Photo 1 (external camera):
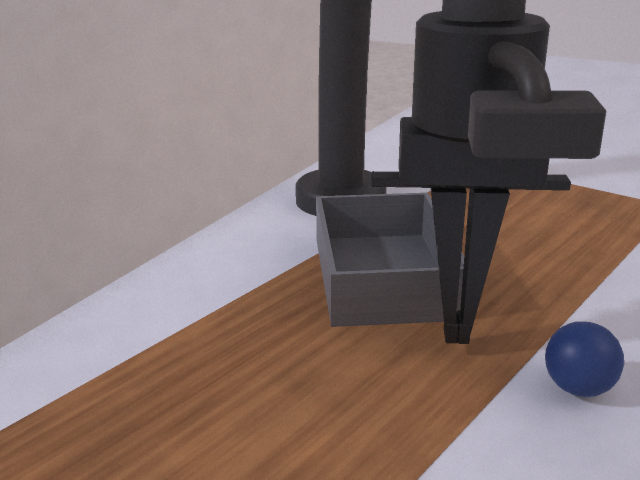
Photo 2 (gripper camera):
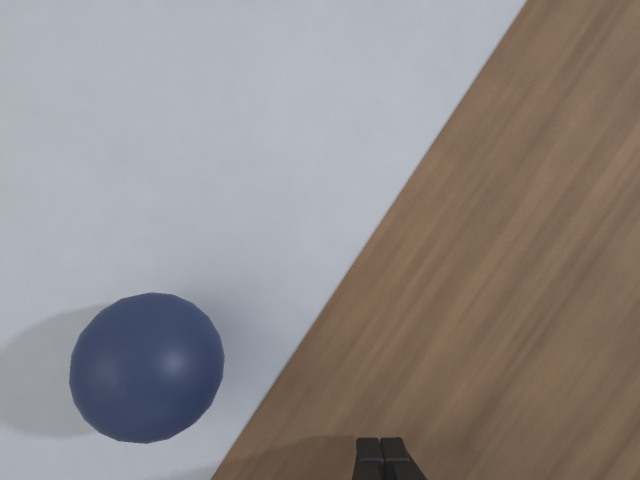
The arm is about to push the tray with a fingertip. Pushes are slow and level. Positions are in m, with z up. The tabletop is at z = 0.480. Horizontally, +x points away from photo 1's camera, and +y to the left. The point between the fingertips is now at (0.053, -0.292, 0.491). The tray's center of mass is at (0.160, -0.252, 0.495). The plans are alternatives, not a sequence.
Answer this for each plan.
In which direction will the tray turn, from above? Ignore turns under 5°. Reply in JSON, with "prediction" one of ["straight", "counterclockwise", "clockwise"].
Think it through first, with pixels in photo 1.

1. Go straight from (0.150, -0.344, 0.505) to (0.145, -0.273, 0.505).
Center of mass: (384, 259)
Path: (504, 252) to (412, 256)
Looking along the push, its line passes 0.017 m left of the center of mass.
Pushing on the left turns it clockwise.
Answer: {"prediction": "clockwise"}

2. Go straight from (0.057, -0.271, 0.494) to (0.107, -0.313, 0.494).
Center of mass: (384, 259)
Path: (424, 329) to (473, 292)
Looking along the push, its line passes 0.080 m right of the center of mass.
Pushing on the right turns it counterclockwise.
Answer: {"prediction": "counterclockwise"}

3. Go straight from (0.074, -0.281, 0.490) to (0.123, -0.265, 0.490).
Center of mass: (384, 259)
Path: (435, 321) to (404, 287)
The line of the push goes through the center of mass.
That leaves almost no lever to turn it.
Answer: {"prediction": "straight"}
